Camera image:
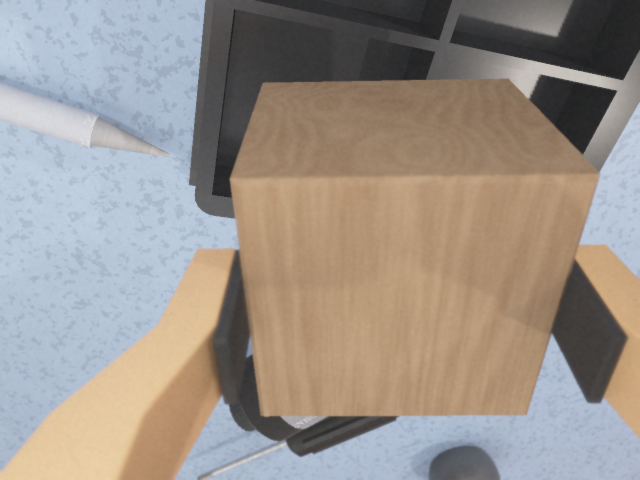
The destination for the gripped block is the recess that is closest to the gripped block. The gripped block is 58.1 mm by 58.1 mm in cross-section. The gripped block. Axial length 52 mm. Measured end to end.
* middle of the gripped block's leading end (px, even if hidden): (379, 187)
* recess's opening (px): (316, 127)
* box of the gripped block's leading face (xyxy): [267, 81, 502, 271]
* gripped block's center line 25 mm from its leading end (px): (388, 238)
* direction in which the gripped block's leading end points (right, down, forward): [0.01, -0.55, 0.83]
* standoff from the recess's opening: 32.4 mm
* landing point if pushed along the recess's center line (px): (361, 138)
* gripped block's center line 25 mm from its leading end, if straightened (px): (399, 240)
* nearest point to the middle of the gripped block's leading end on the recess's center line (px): (326, 176)

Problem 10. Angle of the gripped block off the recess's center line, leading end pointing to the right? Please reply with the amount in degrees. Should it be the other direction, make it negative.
5

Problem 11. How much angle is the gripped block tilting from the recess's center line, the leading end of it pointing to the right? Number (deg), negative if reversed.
5

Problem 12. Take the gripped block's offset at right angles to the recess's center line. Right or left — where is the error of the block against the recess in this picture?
Right

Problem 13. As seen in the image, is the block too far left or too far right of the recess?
Too far right

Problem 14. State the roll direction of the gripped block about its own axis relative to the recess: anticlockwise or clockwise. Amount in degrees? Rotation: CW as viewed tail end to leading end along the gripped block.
14° anticlockwise

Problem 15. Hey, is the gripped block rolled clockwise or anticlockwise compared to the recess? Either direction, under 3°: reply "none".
anticlockwise

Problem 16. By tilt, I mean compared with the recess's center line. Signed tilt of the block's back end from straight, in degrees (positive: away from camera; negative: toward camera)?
-3°

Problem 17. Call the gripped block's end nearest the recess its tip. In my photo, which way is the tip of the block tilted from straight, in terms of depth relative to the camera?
Away from the camera

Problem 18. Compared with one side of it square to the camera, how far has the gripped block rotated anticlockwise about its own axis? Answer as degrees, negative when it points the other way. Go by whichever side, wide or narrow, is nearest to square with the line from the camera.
-11

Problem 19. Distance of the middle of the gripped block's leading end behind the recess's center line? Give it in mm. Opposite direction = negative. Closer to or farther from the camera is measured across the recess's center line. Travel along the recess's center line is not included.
8.0
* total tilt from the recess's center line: 6°
